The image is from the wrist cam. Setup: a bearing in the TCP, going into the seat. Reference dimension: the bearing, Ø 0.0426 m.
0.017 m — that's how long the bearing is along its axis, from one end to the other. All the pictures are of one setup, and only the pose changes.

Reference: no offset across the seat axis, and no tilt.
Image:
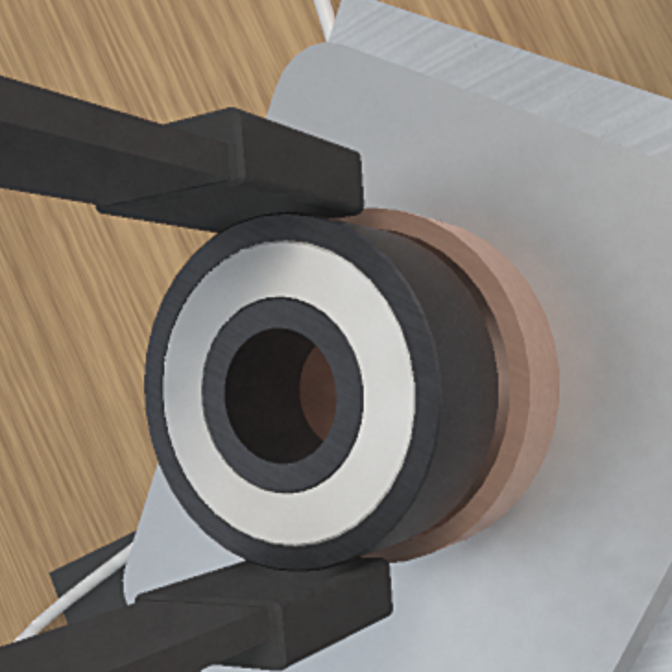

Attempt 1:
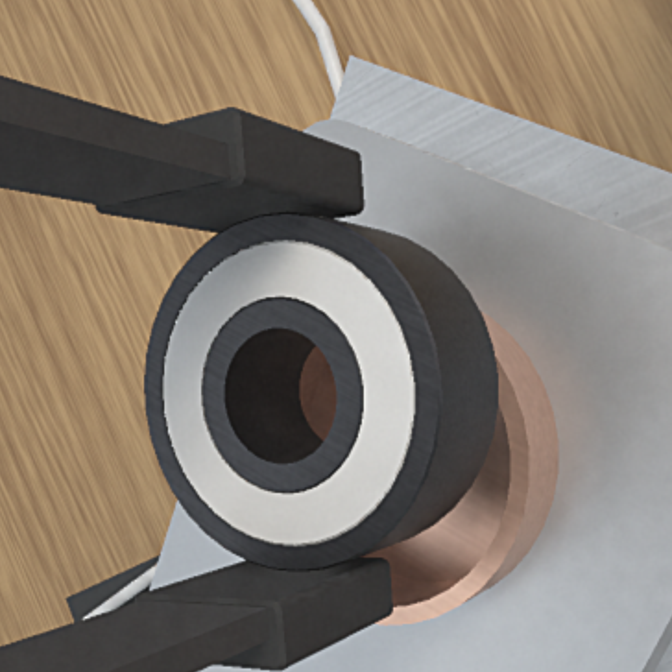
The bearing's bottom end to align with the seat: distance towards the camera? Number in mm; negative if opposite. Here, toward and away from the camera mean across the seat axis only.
-3.0
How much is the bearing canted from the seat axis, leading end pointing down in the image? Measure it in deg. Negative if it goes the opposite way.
+1
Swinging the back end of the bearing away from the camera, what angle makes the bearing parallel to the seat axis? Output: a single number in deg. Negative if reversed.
+1
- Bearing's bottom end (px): (350, 391)

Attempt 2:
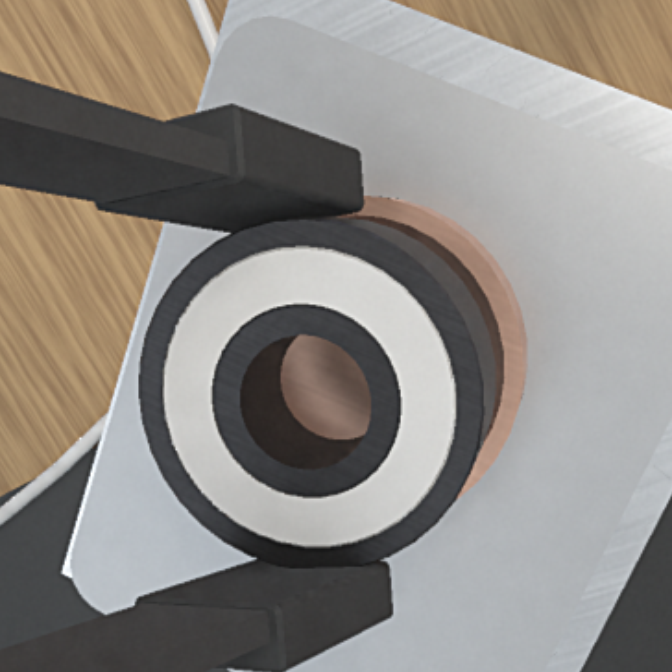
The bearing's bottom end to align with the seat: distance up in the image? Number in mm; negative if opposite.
+0.1
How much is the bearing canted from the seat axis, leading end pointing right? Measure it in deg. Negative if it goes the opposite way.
0
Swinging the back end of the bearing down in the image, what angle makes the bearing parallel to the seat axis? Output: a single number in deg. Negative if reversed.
0
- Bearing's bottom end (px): (338, 381)

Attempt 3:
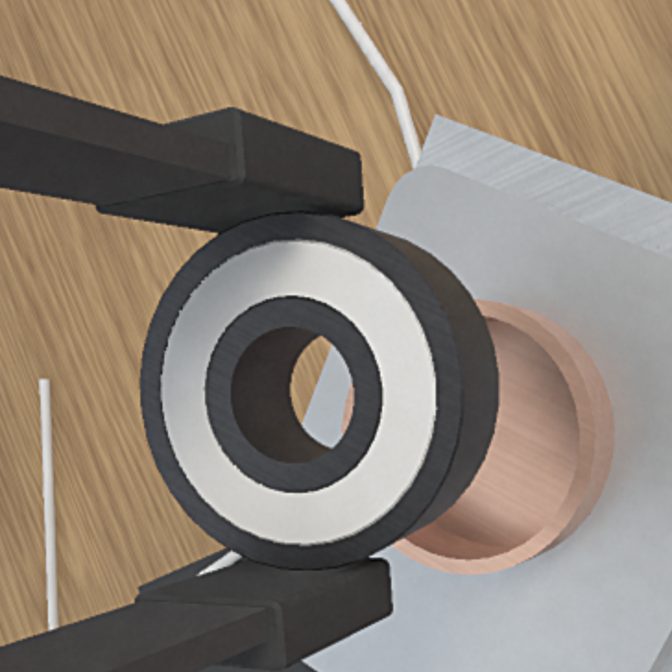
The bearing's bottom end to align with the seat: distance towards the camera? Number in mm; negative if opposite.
-2.8
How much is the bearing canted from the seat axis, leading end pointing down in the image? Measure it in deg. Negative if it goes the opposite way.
-3
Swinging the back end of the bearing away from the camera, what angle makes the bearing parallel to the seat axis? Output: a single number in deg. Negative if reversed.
+8
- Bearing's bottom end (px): (345, 390)

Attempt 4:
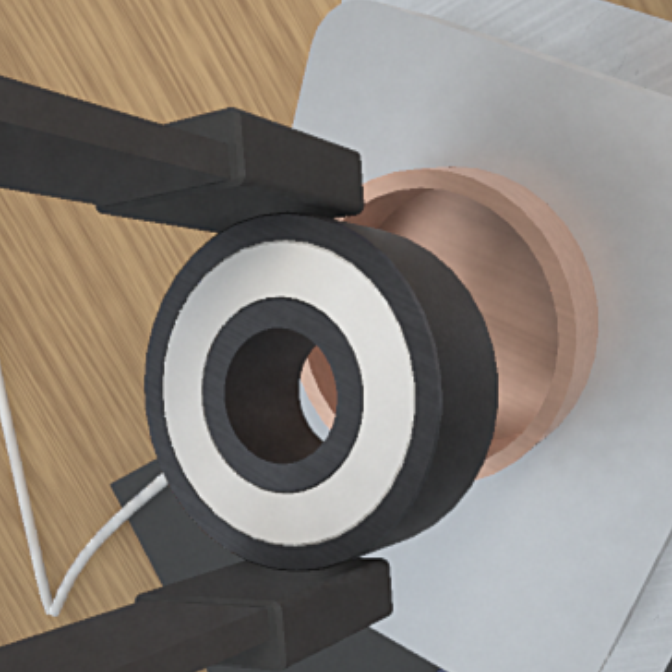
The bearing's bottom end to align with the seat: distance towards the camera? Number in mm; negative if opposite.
+1.1
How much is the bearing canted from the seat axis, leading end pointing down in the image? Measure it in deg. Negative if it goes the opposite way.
+10
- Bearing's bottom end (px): (350, 391)

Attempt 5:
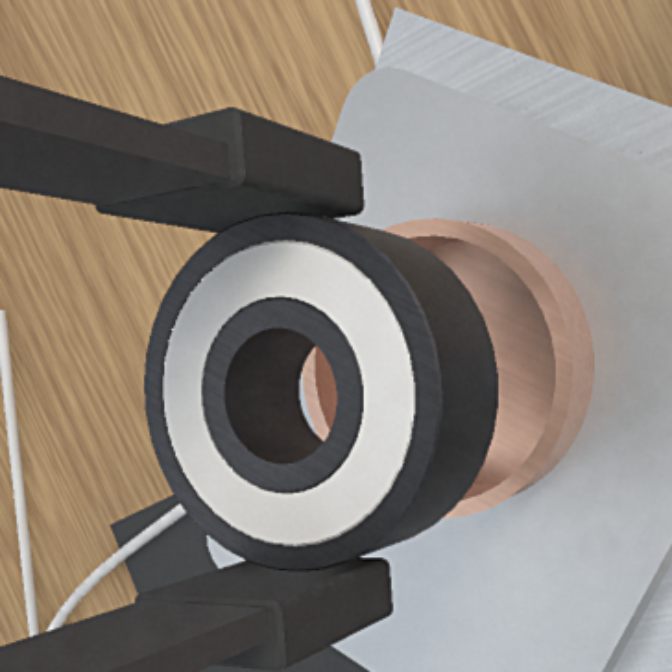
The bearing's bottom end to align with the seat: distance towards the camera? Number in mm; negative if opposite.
-2.9
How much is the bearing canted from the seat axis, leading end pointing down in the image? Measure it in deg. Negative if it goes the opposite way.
+4
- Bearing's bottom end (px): (350, 391)
